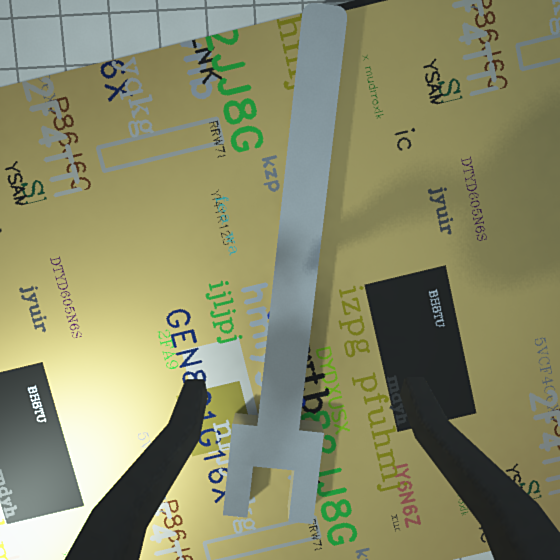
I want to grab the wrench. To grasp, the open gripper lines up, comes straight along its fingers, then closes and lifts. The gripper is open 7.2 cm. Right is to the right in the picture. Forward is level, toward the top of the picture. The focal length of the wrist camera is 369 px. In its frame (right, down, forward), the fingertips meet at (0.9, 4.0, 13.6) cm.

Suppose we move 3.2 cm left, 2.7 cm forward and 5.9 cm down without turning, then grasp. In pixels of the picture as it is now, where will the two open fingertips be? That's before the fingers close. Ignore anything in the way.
(166, 297) and (304, 296)

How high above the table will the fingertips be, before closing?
0.8 cm

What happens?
A finger hits the wrench on the way in.

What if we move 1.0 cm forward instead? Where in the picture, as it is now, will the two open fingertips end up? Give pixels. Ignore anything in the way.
(206, 361) and (402, 359)

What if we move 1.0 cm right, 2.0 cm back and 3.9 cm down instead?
(244, 399) and (394, 398)

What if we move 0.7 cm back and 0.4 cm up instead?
(204, 411) and (405, 409)

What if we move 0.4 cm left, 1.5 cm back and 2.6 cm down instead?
(210, 400) and (372, 398)

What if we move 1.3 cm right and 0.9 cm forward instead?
(242, 364) and (438, 362)

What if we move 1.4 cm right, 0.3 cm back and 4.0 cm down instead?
(251, 364) and (402, 363)

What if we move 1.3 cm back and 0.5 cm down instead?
(209, 417) and (396, 415)
